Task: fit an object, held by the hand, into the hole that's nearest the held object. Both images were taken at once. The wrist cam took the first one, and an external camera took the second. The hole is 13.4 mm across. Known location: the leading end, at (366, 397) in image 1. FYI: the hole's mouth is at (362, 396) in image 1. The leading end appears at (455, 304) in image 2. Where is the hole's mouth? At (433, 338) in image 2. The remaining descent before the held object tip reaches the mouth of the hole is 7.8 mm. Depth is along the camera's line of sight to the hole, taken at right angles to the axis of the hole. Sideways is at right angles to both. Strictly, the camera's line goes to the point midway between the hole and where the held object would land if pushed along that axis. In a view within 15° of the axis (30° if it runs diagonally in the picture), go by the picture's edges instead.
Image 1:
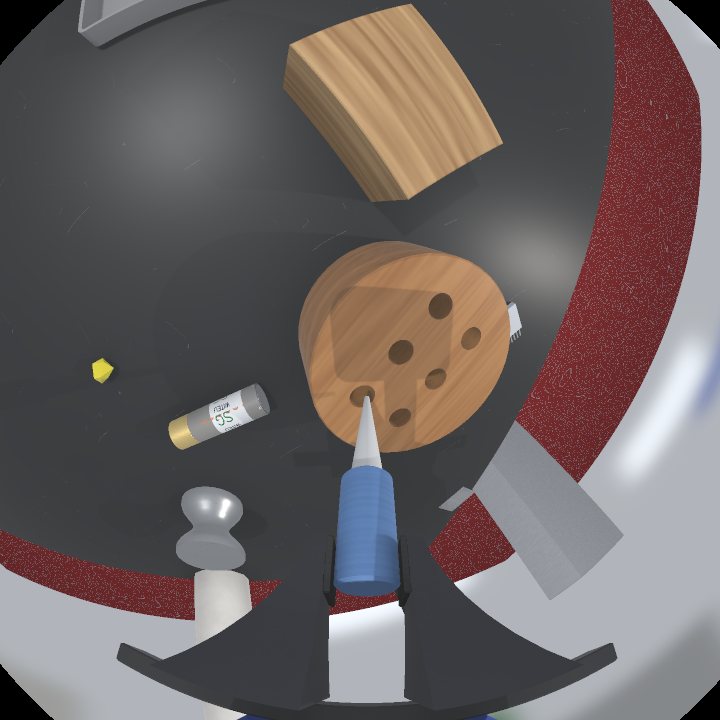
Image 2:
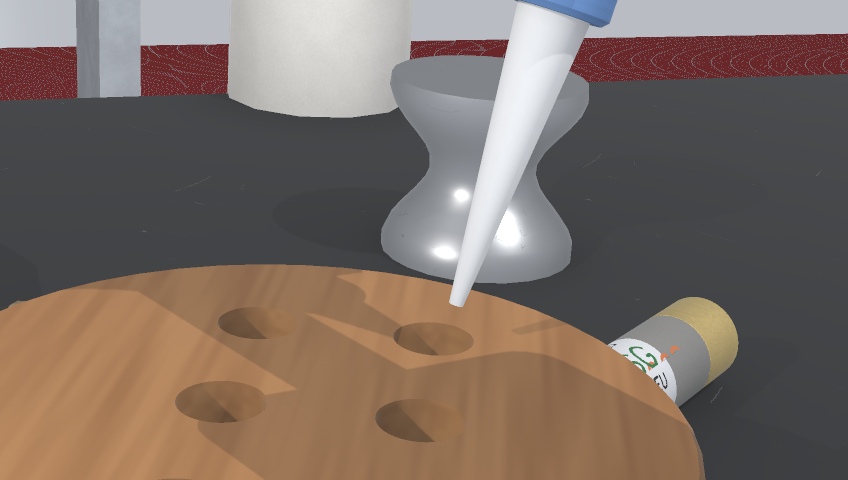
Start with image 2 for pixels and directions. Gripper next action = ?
Swing the object's tail end 13.6 degrees left and 11.1 degrees closer to the camera, pivoting on its leading end. Move the object 0.3 cm left and 0.3 cm farther from the camera. Then slide it straight in.
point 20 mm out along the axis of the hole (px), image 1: (375, 421)
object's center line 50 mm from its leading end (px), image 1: (366, 483)
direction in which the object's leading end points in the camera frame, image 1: [0.00, -0.48, 0.87]
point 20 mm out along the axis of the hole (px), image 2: (442, 224)
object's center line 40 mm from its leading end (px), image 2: (535, 66)
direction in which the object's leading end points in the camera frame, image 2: [-0.31, 0.94, 0.15]
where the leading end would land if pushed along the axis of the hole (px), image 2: (452, 348)
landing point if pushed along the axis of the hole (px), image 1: (362, 389)
